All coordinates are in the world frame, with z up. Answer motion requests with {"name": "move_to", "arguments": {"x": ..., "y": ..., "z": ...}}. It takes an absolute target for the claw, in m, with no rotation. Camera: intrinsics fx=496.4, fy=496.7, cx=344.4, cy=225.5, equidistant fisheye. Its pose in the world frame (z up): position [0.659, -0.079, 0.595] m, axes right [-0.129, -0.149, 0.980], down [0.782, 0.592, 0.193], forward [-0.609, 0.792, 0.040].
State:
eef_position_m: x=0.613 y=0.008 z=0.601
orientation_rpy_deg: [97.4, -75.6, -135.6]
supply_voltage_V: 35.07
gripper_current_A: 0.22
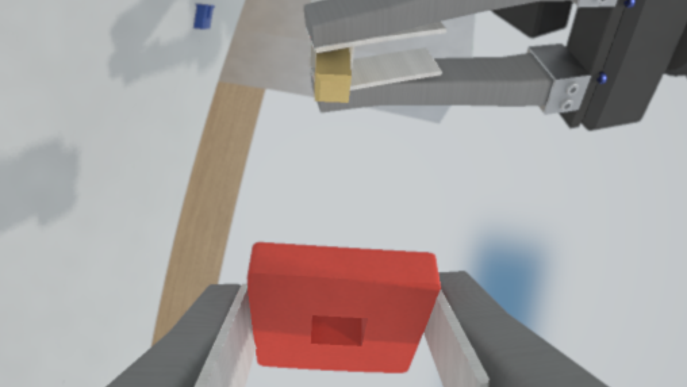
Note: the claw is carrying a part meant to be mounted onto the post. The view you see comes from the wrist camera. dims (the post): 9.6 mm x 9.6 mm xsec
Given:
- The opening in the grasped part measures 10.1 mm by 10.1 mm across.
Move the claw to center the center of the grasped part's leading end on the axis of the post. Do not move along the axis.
{"name": "move_to", "arguments": {"x": 0.613, "y": 0.005, "z": 0.601}}
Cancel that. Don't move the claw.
{"name": "move_to", "arguments": {"x": 0.613, "y": 0.008, "z": 0.601}}
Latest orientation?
[97.4, -75.6, -135.6]
